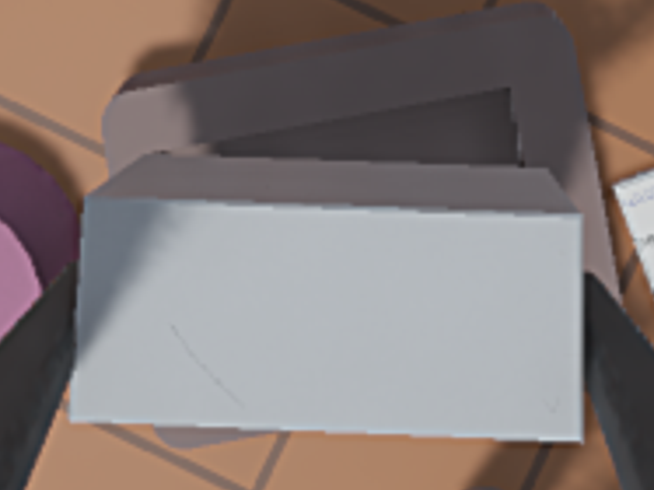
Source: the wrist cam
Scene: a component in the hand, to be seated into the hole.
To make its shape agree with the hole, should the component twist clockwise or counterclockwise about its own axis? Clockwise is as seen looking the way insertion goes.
counterclockwise
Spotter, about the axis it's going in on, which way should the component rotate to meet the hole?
Counterclockwise
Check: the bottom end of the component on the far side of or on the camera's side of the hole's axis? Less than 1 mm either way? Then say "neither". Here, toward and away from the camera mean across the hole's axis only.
neither
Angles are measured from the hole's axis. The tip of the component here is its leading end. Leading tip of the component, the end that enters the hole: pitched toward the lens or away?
Away
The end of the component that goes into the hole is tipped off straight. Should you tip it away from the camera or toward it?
toward
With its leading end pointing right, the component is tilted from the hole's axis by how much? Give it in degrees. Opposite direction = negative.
+2
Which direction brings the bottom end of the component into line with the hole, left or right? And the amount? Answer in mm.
left, 0.2 mm
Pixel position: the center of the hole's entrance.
[342, 198]
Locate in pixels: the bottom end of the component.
[341, 249]
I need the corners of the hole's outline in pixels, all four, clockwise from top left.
[145, 154], [510, 86], [538, 243], [172, 311]
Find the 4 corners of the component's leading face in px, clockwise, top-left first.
[145, 153], [546, 167], [545, 348], [133, 332]
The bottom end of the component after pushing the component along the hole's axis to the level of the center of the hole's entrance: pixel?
[343, 197]
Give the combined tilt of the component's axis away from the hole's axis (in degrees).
10 degrees
